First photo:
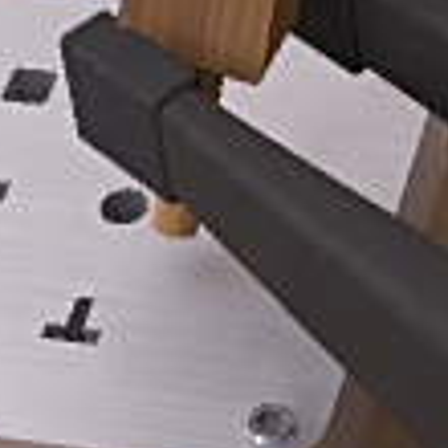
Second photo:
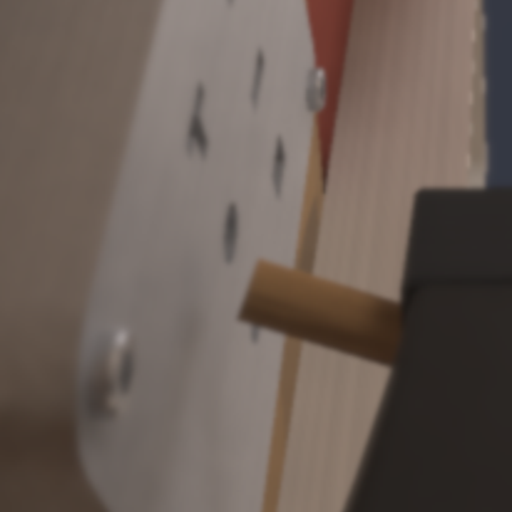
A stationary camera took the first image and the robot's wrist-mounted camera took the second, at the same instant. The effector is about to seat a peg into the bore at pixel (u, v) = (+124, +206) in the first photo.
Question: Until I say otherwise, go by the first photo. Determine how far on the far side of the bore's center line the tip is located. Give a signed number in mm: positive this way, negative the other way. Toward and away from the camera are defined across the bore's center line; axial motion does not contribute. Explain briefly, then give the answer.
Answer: The first photo: tip at (175, 225), bore at (124, 206)
The second photo: tip at (247, 288), bore at (230, 233)
Let g be the gap along the axis, d the offset away from the first photo's camera, and s the offset to the right in the first photo
s ≈ 5.1 mm
In the first photo it looks -3.1 mm out along the axis: 0.71 g + 0.7 d - 0.01 s = -3.1
In the second photo it looks 1.7 mm out along the axis: 0.98 g + 0.21 d - 0.01 s = 1.7
Solving: g = 3.5 mm, d = -7.9 mm
So: -7.9
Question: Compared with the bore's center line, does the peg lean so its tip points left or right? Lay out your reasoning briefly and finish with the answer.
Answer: Tip at (175, 225)
20 mm back along its center line: (201, 67)
If it were straight, that would be at (151, 92)
The difference has a component of 53.3 px right
At about 9.51 px/mm, that's 53.3 / 9.51 = 5.6 mm
Its back end leans asin(5.6 / 20) = 16° that way, so its tip points left
So: left
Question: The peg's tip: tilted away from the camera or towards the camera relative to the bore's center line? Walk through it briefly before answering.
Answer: If it were straight, the peg would be seen about 45° from end-on
It's seen about 57° from end-on
Its back end leans 57 - 45 = 12° away from the camera, so its tip points towards the camera
So: towards
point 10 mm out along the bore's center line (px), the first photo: (112, 142)
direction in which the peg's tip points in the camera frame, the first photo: [-0.17, 0.89, 0.42]
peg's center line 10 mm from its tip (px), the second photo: (358, 323)
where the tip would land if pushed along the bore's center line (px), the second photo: (206, 288)
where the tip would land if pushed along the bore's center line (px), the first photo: (178, 248)
